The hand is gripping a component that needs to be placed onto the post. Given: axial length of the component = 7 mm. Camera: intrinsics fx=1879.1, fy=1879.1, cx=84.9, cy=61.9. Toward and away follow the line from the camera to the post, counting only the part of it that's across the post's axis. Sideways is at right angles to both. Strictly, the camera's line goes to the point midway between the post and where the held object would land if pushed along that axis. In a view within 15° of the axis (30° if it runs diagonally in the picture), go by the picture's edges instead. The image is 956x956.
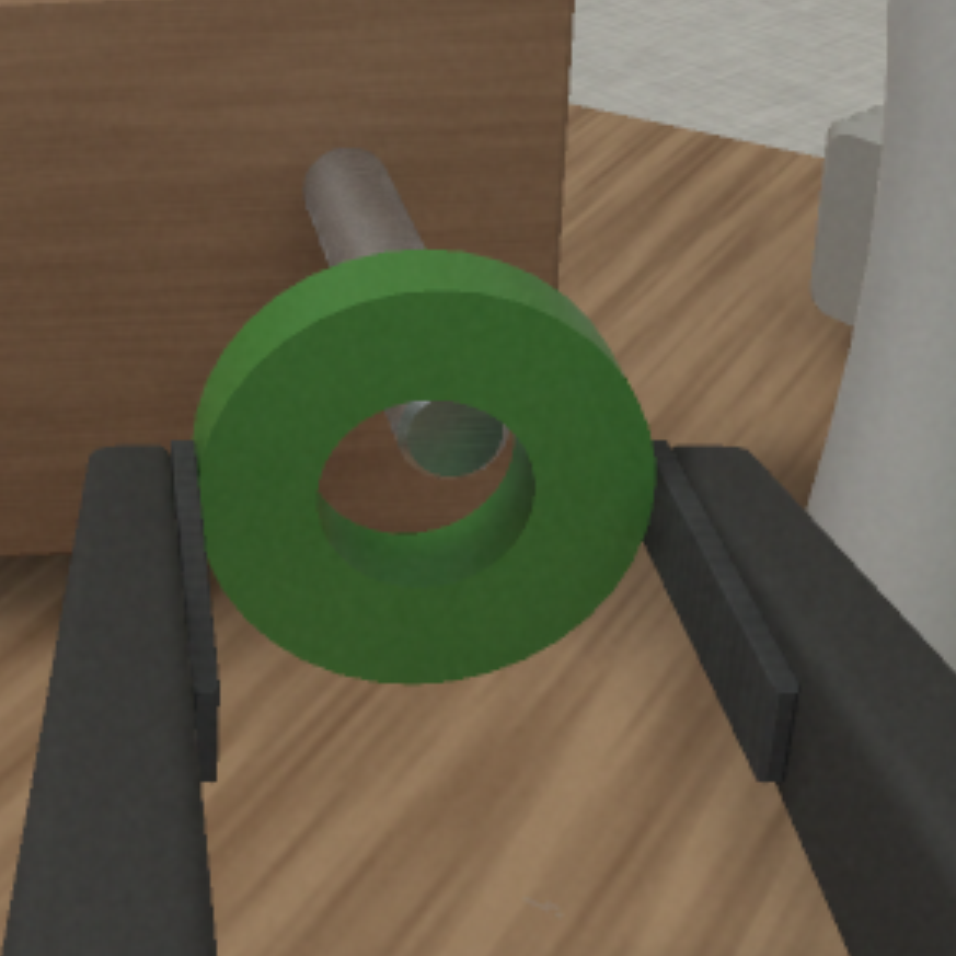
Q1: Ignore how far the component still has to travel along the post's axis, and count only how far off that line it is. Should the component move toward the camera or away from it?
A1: away

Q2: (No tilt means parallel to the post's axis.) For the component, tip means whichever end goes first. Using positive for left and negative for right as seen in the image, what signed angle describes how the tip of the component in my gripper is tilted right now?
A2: -2°

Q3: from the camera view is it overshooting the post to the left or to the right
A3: to the left

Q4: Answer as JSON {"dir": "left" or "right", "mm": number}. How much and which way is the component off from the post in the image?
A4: {"dir": "left", "mm": 3.8}

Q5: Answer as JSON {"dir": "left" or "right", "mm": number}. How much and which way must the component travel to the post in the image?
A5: {"dir": "right", "mm": 3.8}
